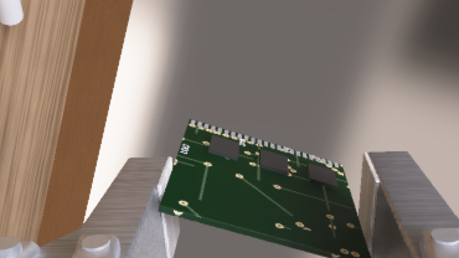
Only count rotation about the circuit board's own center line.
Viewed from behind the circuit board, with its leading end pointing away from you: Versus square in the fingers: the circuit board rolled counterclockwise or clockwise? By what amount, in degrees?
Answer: 19° clockwise

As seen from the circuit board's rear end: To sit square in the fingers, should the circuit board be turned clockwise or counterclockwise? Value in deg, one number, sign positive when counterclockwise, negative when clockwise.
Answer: 19

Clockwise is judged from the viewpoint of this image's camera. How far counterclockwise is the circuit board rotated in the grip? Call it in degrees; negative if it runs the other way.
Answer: -19
